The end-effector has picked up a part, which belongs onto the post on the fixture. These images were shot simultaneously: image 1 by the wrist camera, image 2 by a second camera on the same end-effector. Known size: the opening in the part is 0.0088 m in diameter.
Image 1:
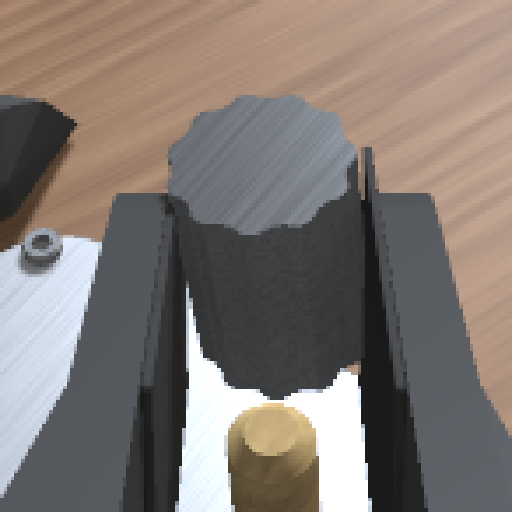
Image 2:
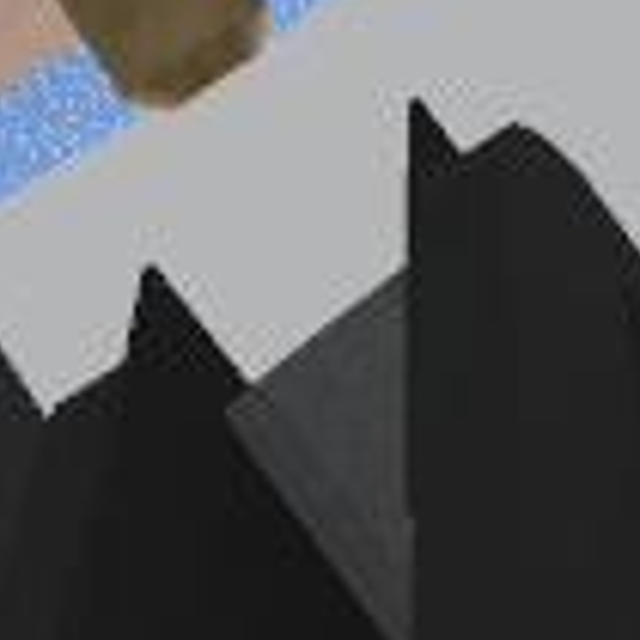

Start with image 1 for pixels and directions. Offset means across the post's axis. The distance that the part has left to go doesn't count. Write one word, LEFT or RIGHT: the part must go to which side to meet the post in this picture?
LEFT
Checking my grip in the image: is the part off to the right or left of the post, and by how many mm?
Right, 1.8 mm
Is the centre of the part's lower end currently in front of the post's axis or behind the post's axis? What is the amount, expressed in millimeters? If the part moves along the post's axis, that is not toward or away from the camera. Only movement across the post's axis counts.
2.0 mm behind
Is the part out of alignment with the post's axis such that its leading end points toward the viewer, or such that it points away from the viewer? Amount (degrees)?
1° toward
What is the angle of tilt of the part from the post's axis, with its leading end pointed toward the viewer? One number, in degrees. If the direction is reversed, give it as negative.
+1
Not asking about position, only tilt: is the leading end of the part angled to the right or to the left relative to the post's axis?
Right
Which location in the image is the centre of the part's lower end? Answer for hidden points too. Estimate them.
(284, 325)
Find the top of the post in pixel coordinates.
(270, 431)
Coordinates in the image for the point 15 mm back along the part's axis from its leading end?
(267, 209)
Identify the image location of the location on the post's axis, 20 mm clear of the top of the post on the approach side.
(260, 293)
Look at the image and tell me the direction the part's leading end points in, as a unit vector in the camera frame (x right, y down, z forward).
[0.11, 0.77, 0.62]
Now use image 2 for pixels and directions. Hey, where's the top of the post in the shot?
(216, 84)
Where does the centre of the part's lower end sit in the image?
(345, 316)
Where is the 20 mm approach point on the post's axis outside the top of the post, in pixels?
(447, 432)
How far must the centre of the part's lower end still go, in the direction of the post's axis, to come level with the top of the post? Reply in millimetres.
12.8 mm
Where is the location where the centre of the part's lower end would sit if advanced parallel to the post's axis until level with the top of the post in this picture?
(200, 98)
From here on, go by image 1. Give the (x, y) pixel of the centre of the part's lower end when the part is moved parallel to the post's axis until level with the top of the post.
(289, 411)
